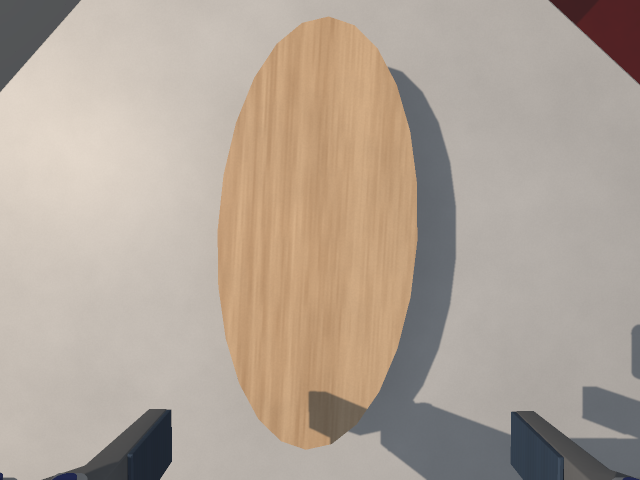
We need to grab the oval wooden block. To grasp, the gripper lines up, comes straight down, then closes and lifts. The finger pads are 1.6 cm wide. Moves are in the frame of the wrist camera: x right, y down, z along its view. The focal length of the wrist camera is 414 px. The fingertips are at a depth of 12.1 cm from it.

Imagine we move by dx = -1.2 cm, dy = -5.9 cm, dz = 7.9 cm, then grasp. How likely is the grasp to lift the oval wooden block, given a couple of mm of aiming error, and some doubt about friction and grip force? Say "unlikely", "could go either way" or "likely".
could go either way

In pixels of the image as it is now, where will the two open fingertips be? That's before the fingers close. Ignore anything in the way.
(204, 237) and (409, 237)

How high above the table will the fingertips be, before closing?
1.9 cm

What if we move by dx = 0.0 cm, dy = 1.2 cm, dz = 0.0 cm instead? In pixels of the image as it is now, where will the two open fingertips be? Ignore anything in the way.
(172, 475) and (510, 477)

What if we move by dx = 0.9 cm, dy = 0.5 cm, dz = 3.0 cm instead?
(227, 411) and (498, 412)
